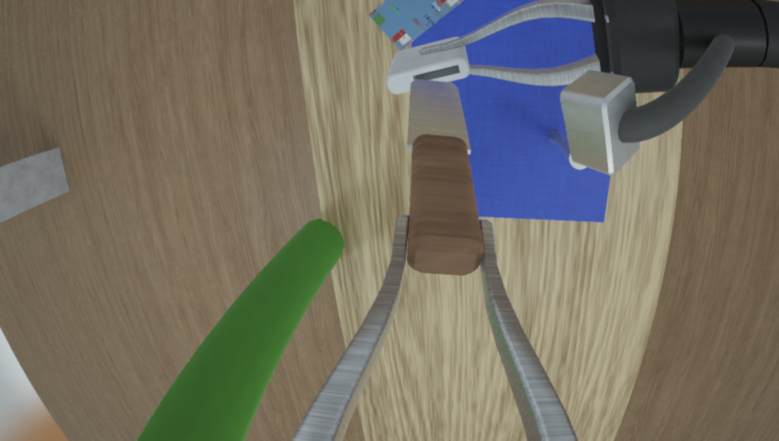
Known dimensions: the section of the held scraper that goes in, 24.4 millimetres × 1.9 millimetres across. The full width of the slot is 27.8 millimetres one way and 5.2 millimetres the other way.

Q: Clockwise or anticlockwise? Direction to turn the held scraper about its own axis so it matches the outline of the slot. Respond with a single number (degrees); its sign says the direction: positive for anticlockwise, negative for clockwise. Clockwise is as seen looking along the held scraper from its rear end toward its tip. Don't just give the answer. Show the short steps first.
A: Across its tip, its midline runs from (415, 79) to (451, 83)
Matched to the slot, that would run from (416, 85) to (451, 76)
So it's rolled about 21° clockwise
Final answer: 21
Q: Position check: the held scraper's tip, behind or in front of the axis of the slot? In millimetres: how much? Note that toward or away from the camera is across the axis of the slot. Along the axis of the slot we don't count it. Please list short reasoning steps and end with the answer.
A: Tip at (433, 81), slot at (436, 74)
Gap along the axis ≈ 22.7 mm
Pushed straight in, it lands at (434, 67)
Its miss has a component of 6.5 px toward the viewer
Scale that way ≈ 1.57 px/mm
Offset = 6.5 / 1.57 = 4.1 mm
Final answer: In front, 4.1 mm
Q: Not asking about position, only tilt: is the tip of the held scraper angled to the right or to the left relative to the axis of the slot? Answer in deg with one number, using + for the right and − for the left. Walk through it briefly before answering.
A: Tip at (433, 81)
50 mm back along its center line: (436, 122)
If it were straight, that would be at (432, 123)
The difference has a component of 4.9 px to the right
At about 2.34 px/mm, that's 4.9 / 2.34 = 2.1 mm
Its rear end leans asin(2.1 / 50) = 2° that way, so its tip points to the left
Final answer: -2
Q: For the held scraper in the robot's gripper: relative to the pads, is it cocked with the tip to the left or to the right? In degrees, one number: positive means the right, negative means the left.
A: -2
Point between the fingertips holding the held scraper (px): (443, 222)
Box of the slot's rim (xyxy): [412, 64, 460, 83]
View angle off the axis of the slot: 20 degrees
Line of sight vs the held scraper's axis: 21 degrees
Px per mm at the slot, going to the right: 1.7
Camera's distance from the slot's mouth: 24.1 cm
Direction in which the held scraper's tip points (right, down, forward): [0.07, -0.65, 0.76]
